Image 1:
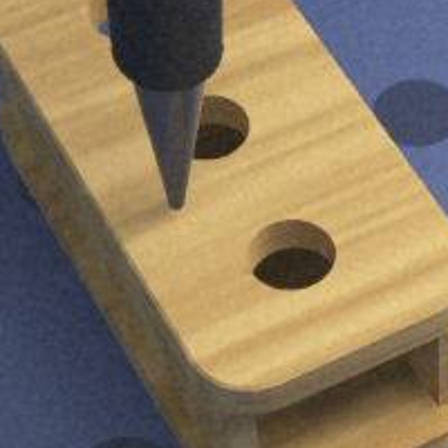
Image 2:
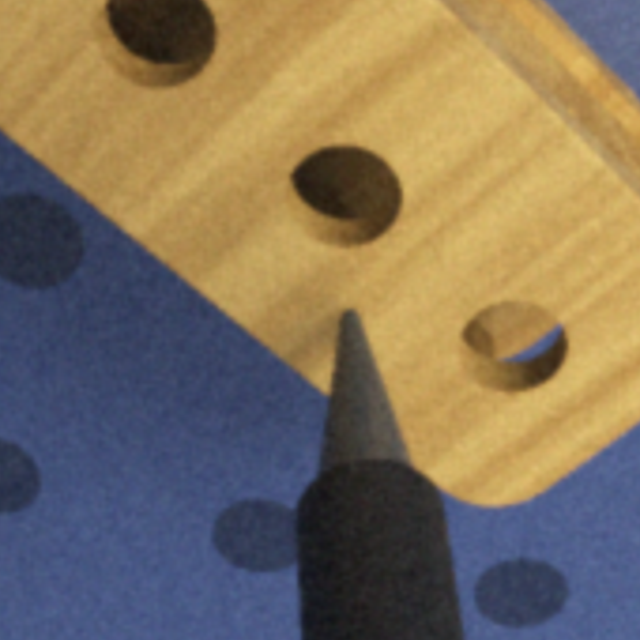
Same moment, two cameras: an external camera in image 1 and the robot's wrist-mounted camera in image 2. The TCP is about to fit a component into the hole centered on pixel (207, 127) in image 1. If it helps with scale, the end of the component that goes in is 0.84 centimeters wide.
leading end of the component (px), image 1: (176, 203)
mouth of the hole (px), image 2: (343, 196)
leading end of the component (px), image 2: (350, 316)
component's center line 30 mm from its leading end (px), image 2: (374, 557)
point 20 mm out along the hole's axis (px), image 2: (333, 329)
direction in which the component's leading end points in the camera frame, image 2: [-0.09, -0.64, 0.77]
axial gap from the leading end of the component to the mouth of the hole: 0.2 mm
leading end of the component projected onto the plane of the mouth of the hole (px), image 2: (350, 315)
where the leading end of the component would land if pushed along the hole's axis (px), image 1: (176, 205)

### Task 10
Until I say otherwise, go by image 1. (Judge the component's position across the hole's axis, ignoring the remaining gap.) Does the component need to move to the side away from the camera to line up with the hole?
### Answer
Yes

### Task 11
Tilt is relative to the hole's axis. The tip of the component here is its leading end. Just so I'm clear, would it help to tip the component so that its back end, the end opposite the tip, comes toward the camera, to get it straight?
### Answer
No

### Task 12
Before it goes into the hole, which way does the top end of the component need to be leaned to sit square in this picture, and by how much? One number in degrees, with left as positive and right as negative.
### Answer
4°

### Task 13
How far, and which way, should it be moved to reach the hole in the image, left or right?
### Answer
4.6 mm right
